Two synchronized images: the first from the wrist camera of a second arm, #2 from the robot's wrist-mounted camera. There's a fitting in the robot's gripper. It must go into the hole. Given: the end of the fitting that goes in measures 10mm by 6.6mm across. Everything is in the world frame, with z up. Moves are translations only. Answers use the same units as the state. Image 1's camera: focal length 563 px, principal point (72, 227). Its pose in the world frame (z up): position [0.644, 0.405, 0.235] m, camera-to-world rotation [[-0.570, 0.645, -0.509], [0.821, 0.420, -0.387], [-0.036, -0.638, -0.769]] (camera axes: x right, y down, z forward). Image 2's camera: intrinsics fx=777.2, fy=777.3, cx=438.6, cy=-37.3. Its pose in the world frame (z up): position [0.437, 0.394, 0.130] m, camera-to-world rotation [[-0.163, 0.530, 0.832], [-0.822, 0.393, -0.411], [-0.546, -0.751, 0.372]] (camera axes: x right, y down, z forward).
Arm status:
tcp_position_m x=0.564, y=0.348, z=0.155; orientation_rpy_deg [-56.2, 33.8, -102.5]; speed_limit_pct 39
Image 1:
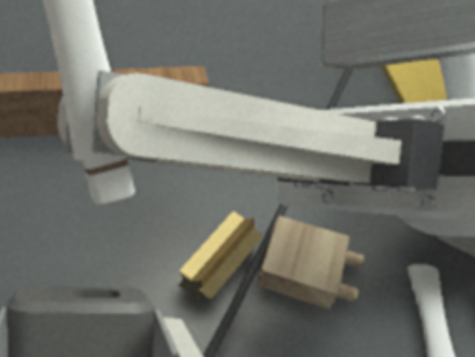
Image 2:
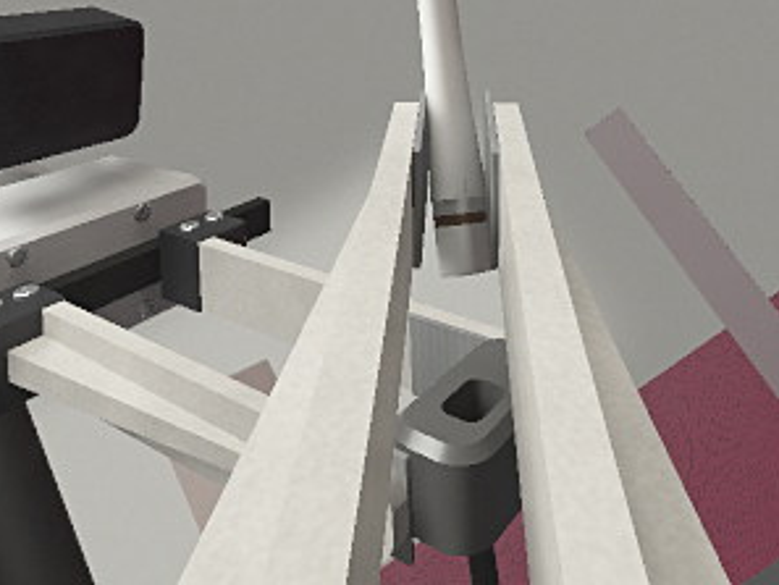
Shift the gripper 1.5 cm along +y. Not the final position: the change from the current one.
x=0.000, y=0.015, z=0.000
